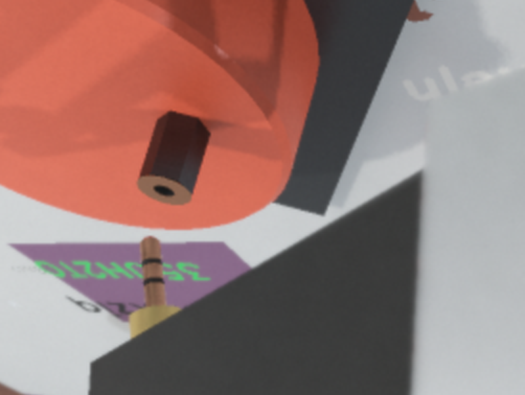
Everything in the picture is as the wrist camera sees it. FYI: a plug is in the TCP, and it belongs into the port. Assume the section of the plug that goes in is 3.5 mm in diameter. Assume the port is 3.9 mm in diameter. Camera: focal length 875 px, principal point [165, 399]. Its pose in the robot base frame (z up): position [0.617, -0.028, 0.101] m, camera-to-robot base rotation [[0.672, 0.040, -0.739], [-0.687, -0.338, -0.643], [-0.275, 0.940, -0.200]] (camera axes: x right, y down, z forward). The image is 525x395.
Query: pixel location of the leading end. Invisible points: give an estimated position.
[149, 239]
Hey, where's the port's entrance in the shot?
[164, 190]
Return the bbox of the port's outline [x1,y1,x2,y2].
[153, 184, 174, 196]
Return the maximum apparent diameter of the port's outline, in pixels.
23 px
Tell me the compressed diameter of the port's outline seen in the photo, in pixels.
9 px
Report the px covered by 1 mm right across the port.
5.8
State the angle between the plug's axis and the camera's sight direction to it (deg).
63.5°
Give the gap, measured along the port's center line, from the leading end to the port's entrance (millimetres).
9.3 mm
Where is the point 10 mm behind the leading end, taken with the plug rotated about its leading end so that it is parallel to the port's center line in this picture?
[132, 293]
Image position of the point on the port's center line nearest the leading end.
[149, 239]
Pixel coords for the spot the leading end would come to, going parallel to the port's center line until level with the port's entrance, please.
[164, 190]
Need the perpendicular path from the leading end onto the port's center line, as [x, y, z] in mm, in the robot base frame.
[0.0, 0.0, 0.0]
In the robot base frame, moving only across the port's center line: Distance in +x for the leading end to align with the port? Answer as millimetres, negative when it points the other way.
0.0
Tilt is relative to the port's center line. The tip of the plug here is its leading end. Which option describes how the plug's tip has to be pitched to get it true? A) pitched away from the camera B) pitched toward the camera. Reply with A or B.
B
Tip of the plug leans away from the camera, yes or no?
Yes
